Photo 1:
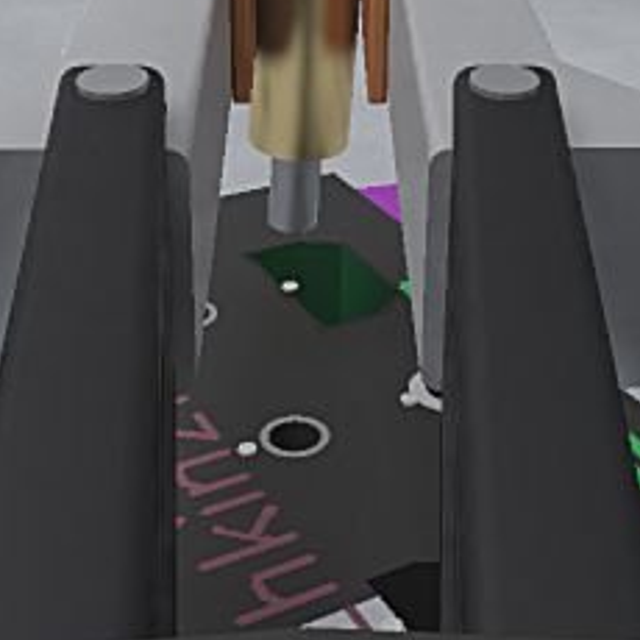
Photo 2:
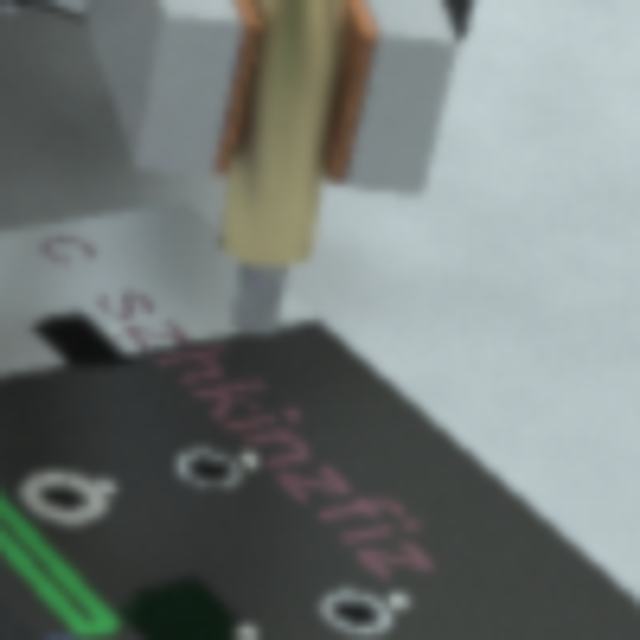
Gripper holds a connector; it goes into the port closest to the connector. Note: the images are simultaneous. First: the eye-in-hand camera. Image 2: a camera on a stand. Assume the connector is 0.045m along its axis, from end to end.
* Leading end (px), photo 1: (291, 227)
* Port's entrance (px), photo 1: (294, 436)
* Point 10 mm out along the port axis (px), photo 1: (294, 357)
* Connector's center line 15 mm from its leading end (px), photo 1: (300, 105)
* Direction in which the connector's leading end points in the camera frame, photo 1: [-0.08, 0.93, 0.35]
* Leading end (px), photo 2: (254, 329)
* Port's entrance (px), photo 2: (209, 469)
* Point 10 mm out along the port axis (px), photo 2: (225, 401)
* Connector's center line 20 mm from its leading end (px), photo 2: (276, 175)
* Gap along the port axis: 23.4 mm
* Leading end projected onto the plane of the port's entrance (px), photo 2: (216, 492)
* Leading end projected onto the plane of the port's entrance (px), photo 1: (292, 410)

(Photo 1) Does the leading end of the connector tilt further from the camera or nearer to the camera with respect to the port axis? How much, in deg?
Further, 4.2°

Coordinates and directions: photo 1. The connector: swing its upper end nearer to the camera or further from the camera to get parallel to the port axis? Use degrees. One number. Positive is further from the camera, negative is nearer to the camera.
4.2

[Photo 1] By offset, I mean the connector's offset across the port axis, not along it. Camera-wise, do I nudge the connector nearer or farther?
nearer

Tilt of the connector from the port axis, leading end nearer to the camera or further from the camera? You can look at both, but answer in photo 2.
Nearer

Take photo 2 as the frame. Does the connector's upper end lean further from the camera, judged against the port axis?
Yes

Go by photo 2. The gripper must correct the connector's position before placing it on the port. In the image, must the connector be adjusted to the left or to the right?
To the left

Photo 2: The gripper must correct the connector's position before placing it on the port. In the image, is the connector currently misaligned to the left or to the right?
To the right
